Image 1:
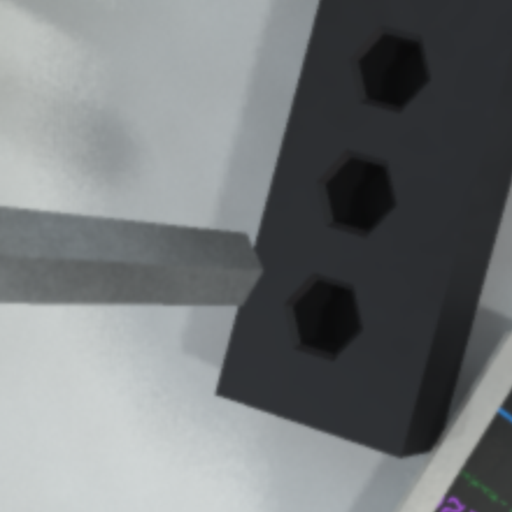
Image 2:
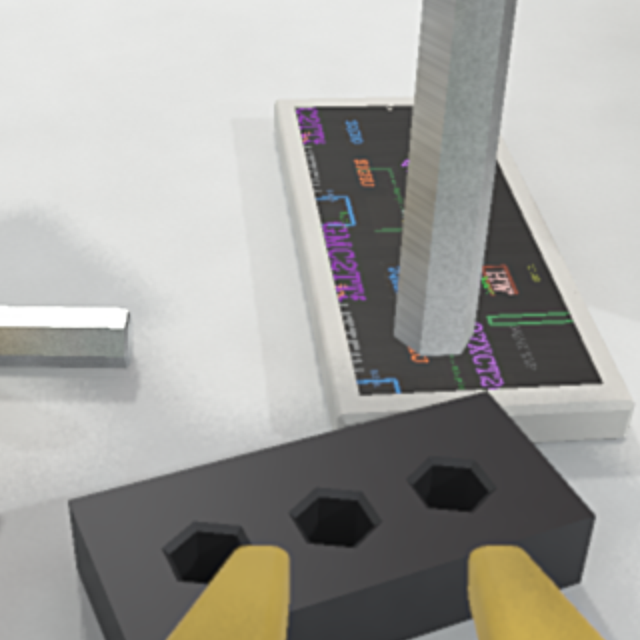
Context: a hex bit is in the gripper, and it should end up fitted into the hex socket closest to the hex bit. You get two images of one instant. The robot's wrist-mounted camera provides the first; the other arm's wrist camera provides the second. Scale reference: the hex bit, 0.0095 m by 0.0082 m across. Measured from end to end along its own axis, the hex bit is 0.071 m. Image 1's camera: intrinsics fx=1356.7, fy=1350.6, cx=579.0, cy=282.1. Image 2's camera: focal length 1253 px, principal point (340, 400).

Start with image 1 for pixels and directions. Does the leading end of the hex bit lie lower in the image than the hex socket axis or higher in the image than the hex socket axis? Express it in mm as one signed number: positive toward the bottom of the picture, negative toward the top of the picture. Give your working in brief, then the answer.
Tip at (228, 268), hex socket at (323, 316)
Gap along the axis ≈ 25.1 mm
Pushed straight in, it lands at (331, 277)
Its miss has a component of 40.2 px toward the top of the picture
Scale that way ≈ 7.64 px/mm
Offset = 40.2 / 7.64 = 5.3 mm
Answer: -5.3
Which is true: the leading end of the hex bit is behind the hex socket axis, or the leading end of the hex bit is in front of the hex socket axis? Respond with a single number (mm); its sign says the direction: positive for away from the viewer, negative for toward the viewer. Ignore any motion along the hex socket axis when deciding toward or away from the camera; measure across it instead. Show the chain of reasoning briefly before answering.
Image 1: tip at (228, 268), hex socket at (323, 316)
Image 2: tip at (433, 338), hex socket at (451, 483)
Let g be the gap along the axis, d the offset away from image 1's camera, and s the offset downward in image 1
s ≈ -5.3 mm
In image 1 it looks 10.6 mm out along the axis: 0.46 g + 0.89 d + 0.03 s = 10.6
In image 2 it looks 16.6 mm out along the axis: 0.75 g - 0.46 d + 0.48 s = 16.6
Solving: g = 25.0 mm, d = -0.8 mm
Answer: -0.8
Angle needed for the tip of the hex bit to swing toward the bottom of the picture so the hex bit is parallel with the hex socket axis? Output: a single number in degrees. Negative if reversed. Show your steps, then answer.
Tip at (228, 268)
30 mm back along its center line: (55, 258)
If it were straight, that would be at (52, 253)
The difference has a component of 4.3 px toward the bottom of the picture
At about 10.89 px/mm, that's 4.3 / 10.89 = 0.4 mm
Its back end leans asin(0.4 / 30) = 1° that way, so its tip points toward the top of the picture
Answer: 1
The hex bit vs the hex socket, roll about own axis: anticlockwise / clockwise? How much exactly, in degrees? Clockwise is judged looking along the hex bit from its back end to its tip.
12° anticlockwise
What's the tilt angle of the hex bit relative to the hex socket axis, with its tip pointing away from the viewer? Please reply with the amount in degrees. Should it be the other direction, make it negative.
1
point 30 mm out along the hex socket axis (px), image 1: (194, 314)
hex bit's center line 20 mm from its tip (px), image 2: (450, 184)
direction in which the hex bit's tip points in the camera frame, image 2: [-0.04, 0.79, 0.61]
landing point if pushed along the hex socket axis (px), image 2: (416, 495)
